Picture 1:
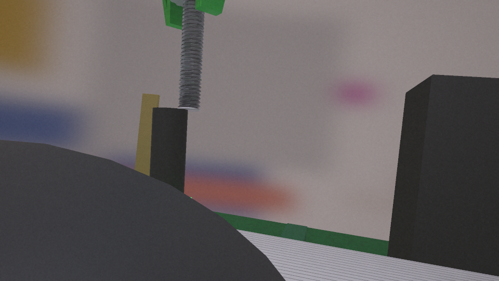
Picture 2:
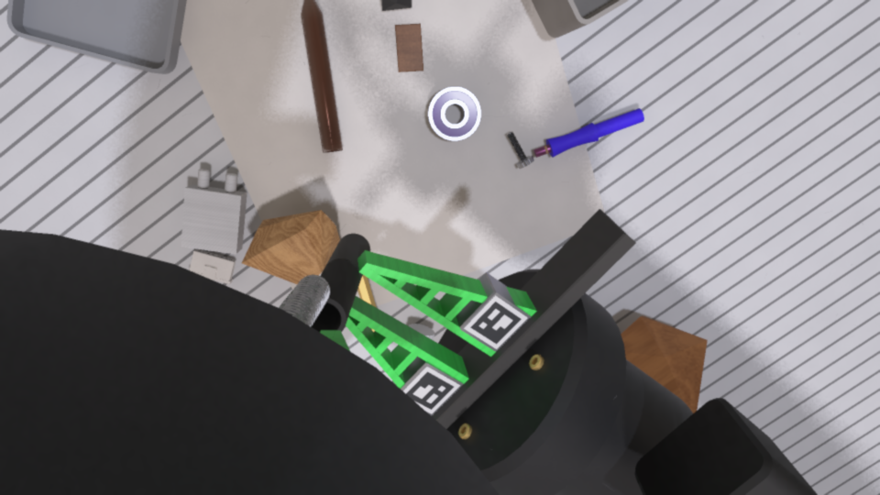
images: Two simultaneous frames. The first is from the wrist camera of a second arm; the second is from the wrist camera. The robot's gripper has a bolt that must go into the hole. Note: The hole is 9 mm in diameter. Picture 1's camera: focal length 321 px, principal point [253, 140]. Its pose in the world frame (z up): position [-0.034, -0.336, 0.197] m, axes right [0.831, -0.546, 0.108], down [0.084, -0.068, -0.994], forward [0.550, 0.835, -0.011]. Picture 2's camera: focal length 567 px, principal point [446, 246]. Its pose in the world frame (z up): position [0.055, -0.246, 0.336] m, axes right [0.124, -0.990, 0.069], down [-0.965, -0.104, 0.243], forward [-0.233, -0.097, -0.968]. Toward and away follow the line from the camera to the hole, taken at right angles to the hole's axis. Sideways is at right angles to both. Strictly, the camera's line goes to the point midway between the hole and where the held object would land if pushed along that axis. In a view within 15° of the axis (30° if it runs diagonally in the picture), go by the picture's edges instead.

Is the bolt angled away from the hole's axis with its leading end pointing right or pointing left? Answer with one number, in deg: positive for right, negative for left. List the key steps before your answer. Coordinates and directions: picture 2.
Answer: Leading end at [314, 289]
10 mm back along its center line: [303, 304]
If it were straight, that would be at [305, 305]
The difference has a component of 2.0 px left
At about 4.53 px/mm, that's 2.0 / 4.53 = 0.4 mm
Its rear end leans asin(0.4 / 10) = 2° that way, so its leading end points right
=> 2
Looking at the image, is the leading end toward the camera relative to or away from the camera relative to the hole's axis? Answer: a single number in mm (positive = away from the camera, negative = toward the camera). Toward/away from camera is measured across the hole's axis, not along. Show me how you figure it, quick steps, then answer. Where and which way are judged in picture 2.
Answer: Picture 2: leading end at [314, 289], hole at [323, 318]
Picture 1: leading end at [189, 110], hole at [170, 109]
Let g be the gap along the axis, d the offset away from picture 2's camera, and s the offset to the right in picture 2
s ≈ -5.0 mm
In picture 2 it looks -5.6 mm out along the axis: 0.44 g + 0.9 d + 0.04 s = -5.6
In picture 1 it looks 0.0 mm out along the axis: 1.0 g + 0.07 s = 0.0
Solving: g = 0.4 mm, d = -6.2 mm
=> -6.2
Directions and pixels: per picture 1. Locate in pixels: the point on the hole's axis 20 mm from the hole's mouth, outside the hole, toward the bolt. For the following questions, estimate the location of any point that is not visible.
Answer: [173, 49]
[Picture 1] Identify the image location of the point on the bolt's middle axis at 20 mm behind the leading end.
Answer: [191, 54]
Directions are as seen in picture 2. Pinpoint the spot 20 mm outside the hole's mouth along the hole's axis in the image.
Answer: [306, 357]
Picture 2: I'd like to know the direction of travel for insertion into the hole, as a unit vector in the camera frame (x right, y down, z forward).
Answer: [-0.03, -0.29, 0.96]
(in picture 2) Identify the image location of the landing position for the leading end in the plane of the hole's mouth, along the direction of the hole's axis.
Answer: [314, 289]
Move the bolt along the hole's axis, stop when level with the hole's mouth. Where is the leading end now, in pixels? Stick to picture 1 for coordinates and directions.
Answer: [189, 111]
